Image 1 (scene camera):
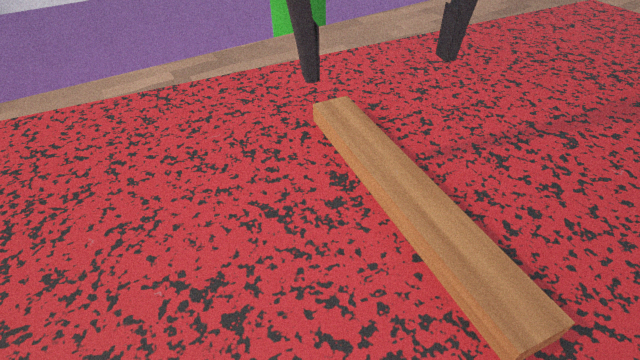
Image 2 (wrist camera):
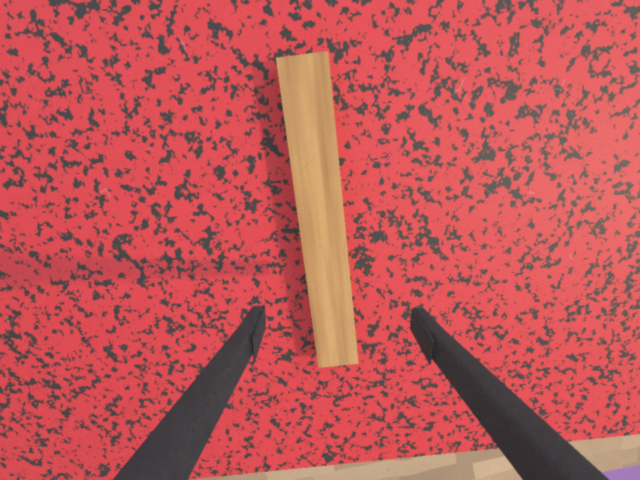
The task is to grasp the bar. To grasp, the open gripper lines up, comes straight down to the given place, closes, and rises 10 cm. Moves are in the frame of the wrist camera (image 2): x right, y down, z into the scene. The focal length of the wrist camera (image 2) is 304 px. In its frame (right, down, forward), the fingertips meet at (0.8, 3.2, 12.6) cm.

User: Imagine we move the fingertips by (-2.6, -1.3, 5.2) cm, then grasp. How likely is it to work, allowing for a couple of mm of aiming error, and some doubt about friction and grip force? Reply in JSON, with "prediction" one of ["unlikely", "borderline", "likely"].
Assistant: {"prediction": "unlikely"}

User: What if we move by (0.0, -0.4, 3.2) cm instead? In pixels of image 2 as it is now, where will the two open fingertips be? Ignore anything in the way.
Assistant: (276, 293) and (392, 294)
